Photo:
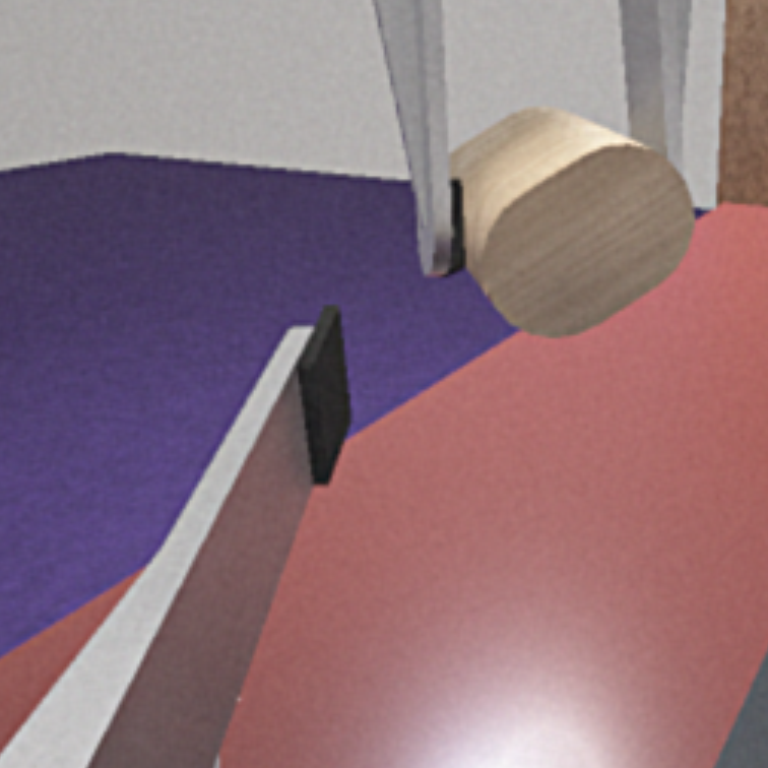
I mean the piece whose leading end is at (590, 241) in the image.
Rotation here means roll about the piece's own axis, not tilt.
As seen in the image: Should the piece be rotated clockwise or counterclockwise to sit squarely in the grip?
Clockwise
